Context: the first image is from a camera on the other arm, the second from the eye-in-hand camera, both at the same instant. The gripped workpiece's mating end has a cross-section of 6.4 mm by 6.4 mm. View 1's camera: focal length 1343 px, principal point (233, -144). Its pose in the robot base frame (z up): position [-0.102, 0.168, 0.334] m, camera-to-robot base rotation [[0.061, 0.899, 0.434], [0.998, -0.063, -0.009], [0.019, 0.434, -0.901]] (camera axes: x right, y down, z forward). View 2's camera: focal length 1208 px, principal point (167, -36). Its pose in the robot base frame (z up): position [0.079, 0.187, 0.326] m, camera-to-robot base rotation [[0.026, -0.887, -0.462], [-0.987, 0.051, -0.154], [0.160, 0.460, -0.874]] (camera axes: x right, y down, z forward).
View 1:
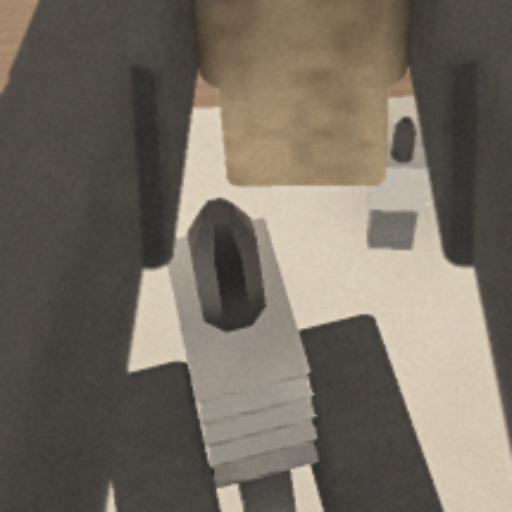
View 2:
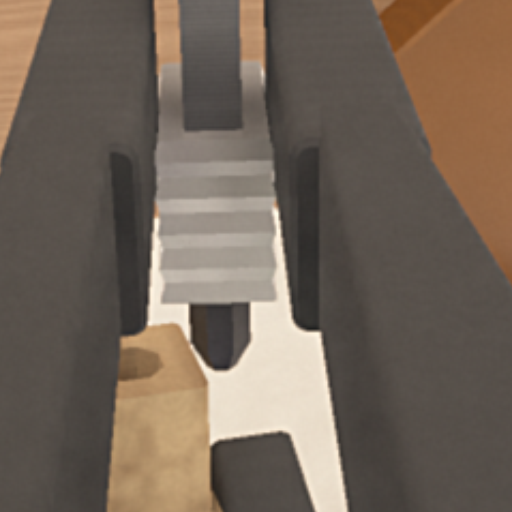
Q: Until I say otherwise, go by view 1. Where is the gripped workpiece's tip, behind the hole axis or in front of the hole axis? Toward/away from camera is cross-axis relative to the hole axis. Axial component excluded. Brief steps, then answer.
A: View 1: tip at (217, 211), hole at (305, 120)
View 2: tip at (221, 362), hole at (129, 361)
Let g be the gap along the axis, d the offset away from view 1's camera, and s the offset to the right in view 1
s ≈ -8.9 mm
In view 1 it looks 8.2 mm out along the axis: 0.59 g - 0.8 d - 0.05 s = 8.2
In view 2 it looks -0.5 mm out along the axis: 0.87 g + 0.49 d - 0.05 s = -0.5
Solving: g = 3.1 mm, d = -7.4 mm
Answer: in front

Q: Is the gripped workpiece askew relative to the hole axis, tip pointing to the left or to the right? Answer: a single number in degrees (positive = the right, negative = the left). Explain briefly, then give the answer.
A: Tip at (217, 211)
30 mm back along its center line: (247, 397)
If it were straight, that would be at (234, 365)
The difference has a component of 11.9 px to the right
At about 9.25 px/mm, that's 11.9 / 9.25 = 1.3 mm
Its back end leans asin(1.3 / 30) = 2° that way, so its tip points to the left
Answer: -2

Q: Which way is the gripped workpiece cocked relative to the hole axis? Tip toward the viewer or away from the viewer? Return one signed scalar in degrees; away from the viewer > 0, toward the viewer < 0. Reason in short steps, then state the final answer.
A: Tip at (217, 211)
30 mm back along its center line: (247, 397)
If it were straight, that would be at (234, 365)
The difference has a component of 34.1 px toward the viewer
At about 8.91 px/mm, that's 34.1 / 8.91 = 3.8 mm
Its back end leans asin(3.8 / 30) = 7° that way, so its tip points away from the viewer
Answer: +7

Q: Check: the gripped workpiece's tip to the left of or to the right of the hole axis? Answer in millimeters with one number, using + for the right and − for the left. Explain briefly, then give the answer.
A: Tip at (217, 211), hole at (305, 120)
Gap along the axis ≈ 3.1 mm
Pushed straight in, it lands at (215, 193)
Its miss has a component of 94.4 px to the left
Scale that way ≈ 10.57 px/mm
Offset = 94.4 / 10.57 = 8.9 mm
Answer: -8.9
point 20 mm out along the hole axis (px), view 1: (308, 233)
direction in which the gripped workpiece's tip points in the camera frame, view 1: [-0.10, -0.81, -0.57]
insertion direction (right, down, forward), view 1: [-0.05, -0.74, -0.67]
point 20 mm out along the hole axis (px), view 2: (124, 190)
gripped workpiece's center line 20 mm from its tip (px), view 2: (215, 194)
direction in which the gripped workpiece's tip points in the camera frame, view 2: [0.04, 0.95, 0.32]
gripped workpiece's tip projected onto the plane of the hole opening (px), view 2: (221, 388)

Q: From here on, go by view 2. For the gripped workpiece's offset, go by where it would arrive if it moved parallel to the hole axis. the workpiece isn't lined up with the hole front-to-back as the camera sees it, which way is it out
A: forward, toward the camera

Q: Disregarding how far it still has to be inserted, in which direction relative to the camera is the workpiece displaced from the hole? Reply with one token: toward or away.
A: toward
